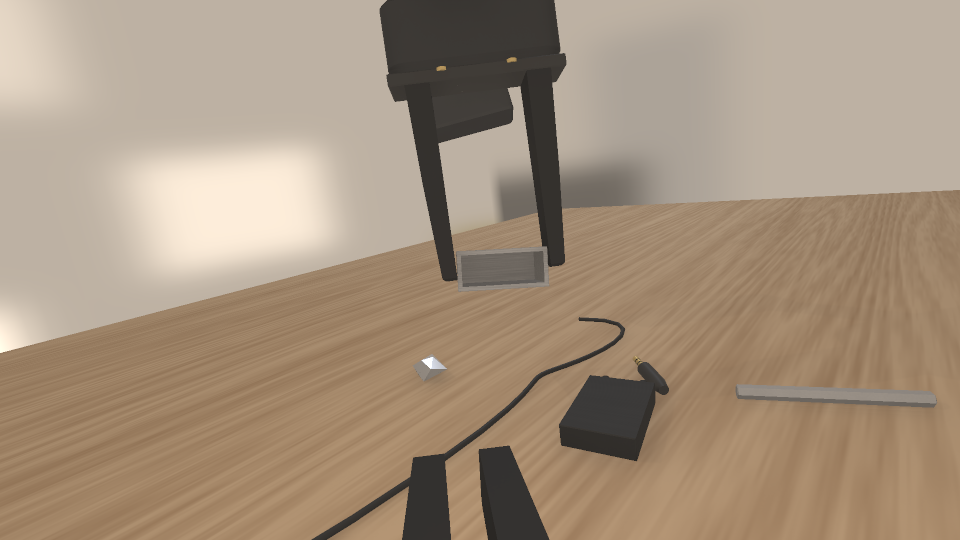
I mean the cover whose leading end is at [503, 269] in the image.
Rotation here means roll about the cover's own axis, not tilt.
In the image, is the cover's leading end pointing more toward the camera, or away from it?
toward

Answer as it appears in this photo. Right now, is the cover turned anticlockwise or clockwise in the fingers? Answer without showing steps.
clockwise
